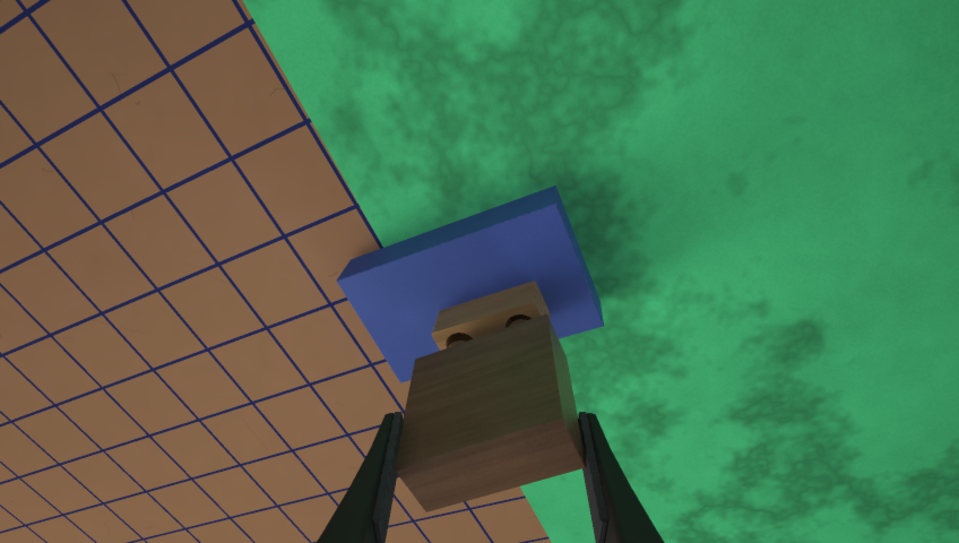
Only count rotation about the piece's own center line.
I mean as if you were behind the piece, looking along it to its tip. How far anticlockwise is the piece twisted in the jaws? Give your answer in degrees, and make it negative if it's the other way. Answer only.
23

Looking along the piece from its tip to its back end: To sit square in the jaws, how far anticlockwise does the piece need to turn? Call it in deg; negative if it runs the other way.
23

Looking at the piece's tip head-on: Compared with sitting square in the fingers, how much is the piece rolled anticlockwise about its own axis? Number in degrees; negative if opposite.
-23

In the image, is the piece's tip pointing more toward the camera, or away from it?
Away

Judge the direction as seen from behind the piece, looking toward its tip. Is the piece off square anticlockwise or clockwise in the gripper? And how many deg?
Anticlockwise, 23°
